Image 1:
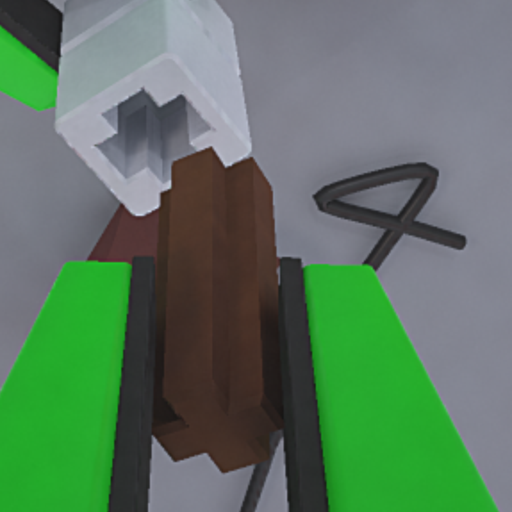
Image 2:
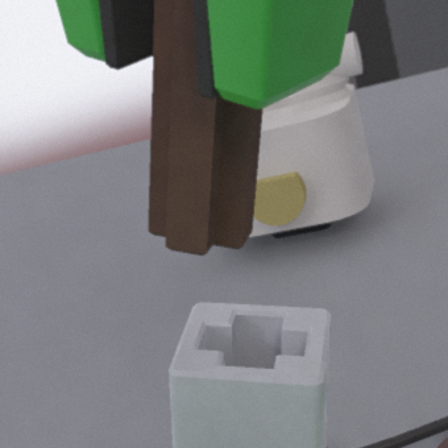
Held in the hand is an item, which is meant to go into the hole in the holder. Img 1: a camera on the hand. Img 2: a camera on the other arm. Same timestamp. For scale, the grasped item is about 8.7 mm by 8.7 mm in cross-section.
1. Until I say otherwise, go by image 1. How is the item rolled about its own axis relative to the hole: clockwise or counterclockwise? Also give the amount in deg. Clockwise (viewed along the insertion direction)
clockwise, 7°
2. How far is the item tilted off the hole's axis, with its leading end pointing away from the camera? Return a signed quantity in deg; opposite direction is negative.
-3
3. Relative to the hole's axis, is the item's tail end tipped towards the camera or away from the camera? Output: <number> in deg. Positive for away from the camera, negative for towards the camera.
3
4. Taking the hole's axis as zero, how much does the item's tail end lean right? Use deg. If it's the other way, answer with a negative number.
-4
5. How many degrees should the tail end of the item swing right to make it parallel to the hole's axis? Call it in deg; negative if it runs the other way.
4
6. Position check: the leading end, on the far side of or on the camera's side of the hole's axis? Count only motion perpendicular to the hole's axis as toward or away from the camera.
camera's side
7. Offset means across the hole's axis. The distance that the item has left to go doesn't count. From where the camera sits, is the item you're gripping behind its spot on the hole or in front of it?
In front
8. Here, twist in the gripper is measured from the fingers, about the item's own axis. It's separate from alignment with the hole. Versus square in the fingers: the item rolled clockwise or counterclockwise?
counterclockwise
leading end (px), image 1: [215, 186]
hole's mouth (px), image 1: [153, 139]
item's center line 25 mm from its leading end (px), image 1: [217, 423]
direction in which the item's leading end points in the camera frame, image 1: [0.07, -0.54, 0.84]
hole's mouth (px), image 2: [253, 337]
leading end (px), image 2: [200, 236]
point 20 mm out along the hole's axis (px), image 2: [252, 127]
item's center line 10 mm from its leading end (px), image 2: [206, 129]
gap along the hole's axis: 9.2 mm
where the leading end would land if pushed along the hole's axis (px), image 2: [203, 325]
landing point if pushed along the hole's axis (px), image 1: [209, 125]
